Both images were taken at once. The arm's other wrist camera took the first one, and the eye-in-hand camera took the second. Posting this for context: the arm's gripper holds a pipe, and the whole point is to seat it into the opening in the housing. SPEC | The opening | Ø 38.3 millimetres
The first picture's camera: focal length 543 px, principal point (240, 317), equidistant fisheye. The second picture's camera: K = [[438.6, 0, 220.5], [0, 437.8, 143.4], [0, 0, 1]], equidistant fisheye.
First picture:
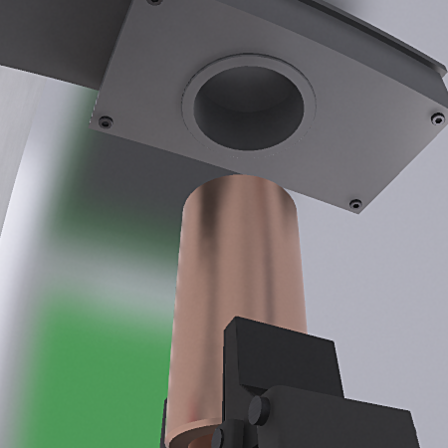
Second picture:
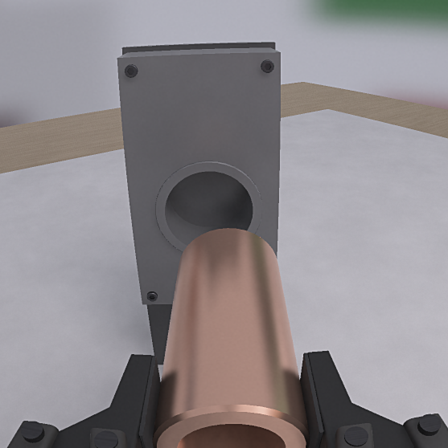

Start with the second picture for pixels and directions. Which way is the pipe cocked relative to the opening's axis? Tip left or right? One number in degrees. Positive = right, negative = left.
+3
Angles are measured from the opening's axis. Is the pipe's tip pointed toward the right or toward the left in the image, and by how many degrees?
Toward the right, 3°
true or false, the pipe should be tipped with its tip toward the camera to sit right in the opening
false
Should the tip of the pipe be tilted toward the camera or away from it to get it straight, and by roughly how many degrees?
Away from the camera, 2°
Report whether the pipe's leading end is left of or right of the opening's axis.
Right
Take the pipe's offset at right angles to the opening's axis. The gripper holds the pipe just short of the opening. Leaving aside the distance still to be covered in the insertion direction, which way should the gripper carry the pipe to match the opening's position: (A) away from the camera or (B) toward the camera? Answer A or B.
B
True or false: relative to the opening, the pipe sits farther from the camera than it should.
True
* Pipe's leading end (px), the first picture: (239, 217)
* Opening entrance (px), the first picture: (248, 110)
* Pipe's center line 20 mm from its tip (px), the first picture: (239, 269)
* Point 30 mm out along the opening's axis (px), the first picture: (250, 171)
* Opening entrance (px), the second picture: (209, 212)
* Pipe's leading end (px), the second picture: (228, 271)
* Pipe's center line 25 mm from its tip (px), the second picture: (229, 318)
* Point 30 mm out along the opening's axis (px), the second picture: (211, 247)
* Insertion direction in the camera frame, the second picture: [-0.05, -0.29, 0.96]
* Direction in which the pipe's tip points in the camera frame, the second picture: [0.00, -0.32, 0.95]
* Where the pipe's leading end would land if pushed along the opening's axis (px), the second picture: (221, 214)
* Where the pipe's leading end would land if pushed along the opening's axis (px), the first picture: (239, 120)
